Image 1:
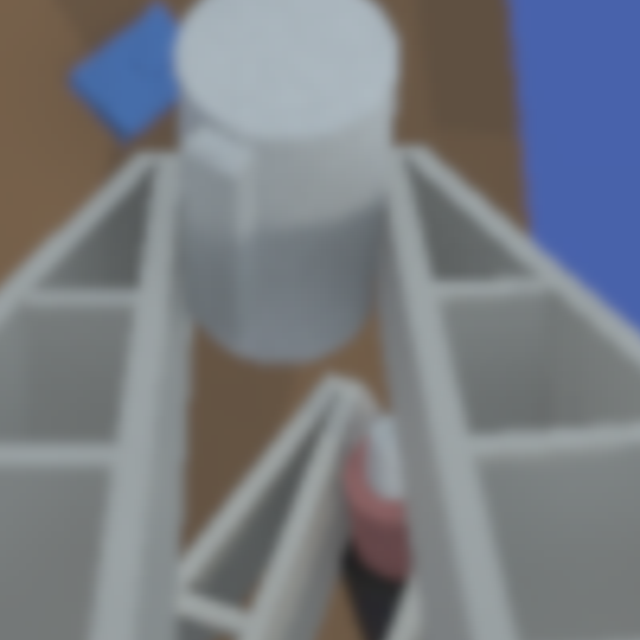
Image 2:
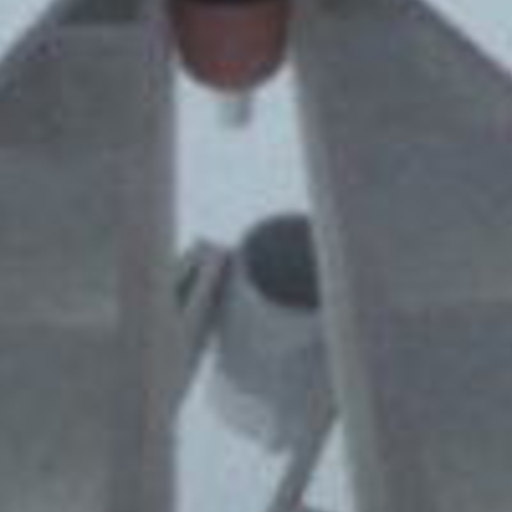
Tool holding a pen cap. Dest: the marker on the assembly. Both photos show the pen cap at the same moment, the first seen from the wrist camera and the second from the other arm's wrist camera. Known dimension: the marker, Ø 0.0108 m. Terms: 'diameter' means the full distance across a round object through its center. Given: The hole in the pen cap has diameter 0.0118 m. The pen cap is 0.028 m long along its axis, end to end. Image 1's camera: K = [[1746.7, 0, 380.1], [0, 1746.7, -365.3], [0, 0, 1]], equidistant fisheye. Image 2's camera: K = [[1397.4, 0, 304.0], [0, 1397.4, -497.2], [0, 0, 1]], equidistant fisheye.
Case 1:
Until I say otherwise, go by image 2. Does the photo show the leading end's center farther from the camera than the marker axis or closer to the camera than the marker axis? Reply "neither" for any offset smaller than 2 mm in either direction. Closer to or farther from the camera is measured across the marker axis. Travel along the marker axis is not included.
neither
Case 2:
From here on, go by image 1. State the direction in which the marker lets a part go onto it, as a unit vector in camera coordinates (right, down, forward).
[0.10, 0.81, 0.58]
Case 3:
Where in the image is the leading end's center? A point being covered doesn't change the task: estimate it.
[281, 286]
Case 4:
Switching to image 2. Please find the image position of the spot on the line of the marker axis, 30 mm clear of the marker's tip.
[243, 302]
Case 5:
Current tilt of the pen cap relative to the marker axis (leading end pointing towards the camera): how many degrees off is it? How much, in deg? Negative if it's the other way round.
3
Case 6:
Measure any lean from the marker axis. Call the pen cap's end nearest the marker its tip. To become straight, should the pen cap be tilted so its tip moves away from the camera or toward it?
It should be tilted so its tip moves away from the camera.
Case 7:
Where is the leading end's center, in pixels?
[301, 263]
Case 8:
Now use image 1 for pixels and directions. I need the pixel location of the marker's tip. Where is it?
[388, 432]
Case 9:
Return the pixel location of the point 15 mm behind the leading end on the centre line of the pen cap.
[283, 172]
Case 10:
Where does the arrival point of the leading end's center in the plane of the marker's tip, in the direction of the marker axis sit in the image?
[318, 420]
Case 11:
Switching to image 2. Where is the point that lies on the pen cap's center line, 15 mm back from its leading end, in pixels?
[281, 336]
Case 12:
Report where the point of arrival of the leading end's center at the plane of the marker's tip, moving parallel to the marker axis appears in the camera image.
[301, 120]
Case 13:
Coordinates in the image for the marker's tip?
[234, 117]
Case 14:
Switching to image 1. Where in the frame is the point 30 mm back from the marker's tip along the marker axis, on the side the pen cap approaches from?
[348, 243]
